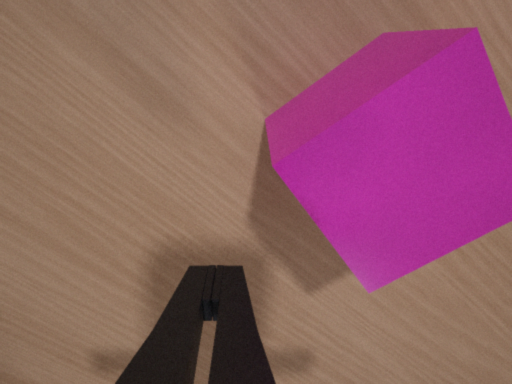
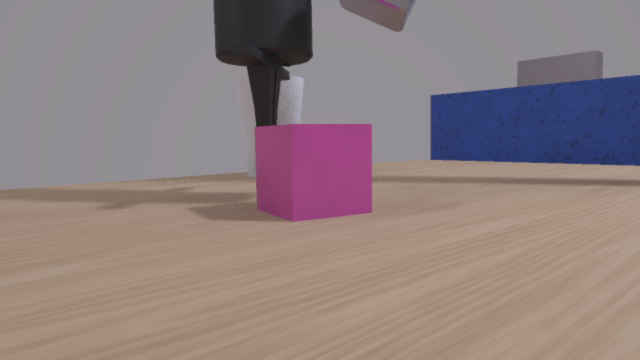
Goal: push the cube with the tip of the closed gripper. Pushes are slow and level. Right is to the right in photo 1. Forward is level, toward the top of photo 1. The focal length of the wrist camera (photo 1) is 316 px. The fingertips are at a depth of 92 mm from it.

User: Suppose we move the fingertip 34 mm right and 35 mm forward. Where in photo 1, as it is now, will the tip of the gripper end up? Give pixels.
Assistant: (349, 162)

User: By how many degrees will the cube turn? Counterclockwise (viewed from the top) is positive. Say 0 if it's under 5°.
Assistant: -16

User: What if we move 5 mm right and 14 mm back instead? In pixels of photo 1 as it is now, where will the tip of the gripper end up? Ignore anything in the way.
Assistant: (235, 310)

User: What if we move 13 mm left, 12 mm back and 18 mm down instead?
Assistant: (188, 266)

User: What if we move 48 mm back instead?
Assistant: (225, 380)

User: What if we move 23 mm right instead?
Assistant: (295, 273)

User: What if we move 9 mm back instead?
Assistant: (218, 298)

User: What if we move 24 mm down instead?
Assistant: (223, 229)
